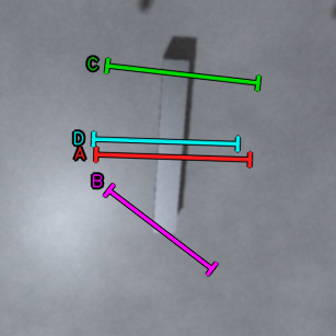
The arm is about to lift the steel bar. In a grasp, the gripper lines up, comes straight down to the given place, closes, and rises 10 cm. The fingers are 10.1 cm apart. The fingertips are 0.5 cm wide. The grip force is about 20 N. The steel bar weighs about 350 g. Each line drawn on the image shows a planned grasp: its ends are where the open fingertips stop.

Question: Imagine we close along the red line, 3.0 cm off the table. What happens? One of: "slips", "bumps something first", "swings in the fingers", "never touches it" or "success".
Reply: never touches it
